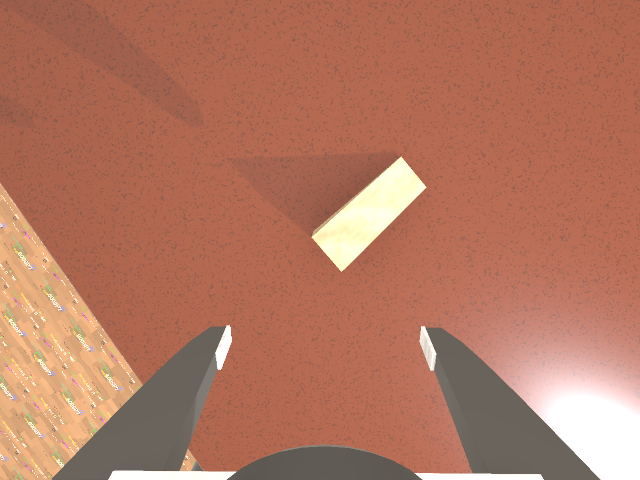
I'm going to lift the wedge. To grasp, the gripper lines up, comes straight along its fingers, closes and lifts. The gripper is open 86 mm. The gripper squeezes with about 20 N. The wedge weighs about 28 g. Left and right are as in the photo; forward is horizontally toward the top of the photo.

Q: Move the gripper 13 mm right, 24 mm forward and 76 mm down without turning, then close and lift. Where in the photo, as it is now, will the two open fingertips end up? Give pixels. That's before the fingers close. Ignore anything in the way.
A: [278, 256] and [412, 256]

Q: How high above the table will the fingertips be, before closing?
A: 19 mm

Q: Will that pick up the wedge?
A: No.
